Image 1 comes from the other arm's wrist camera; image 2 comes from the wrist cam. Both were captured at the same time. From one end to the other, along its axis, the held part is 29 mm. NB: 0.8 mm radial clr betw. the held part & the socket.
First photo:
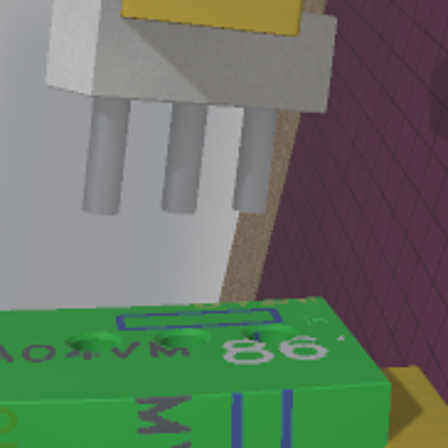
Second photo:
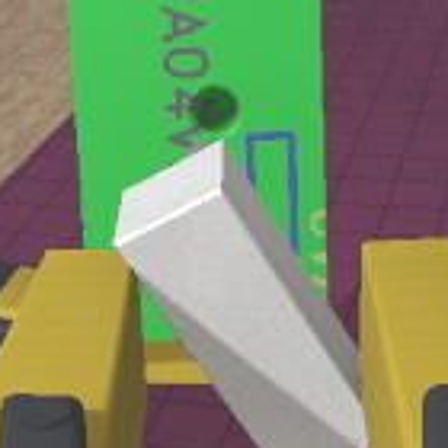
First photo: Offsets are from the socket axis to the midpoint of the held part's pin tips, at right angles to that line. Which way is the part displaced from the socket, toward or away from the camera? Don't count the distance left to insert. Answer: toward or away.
away
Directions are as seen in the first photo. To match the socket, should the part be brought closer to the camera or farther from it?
Closer
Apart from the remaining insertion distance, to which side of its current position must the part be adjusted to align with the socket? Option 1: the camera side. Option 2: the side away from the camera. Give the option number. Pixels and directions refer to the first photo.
1
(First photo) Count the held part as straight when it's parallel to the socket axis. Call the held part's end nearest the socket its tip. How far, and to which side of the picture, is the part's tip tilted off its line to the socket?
8° to the left
